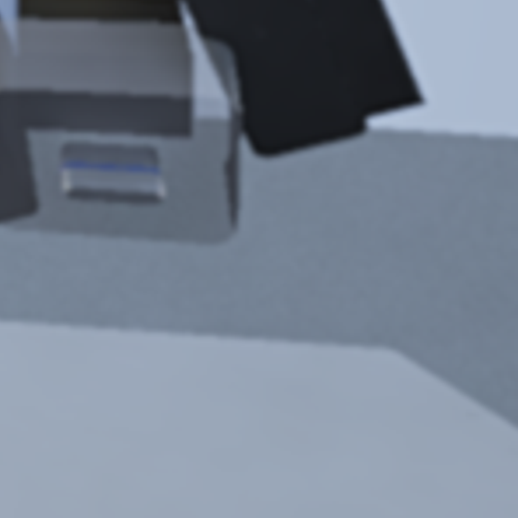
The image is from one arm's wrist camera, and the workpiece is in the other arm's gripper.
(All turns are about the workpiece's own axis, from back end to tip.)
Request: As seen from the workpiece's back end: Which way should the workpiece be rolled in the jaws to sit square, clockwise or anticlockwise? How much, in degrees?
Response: clockwise, 21°
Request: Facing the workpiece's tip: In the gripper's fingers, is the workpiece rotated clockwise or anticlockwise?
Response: clockwise
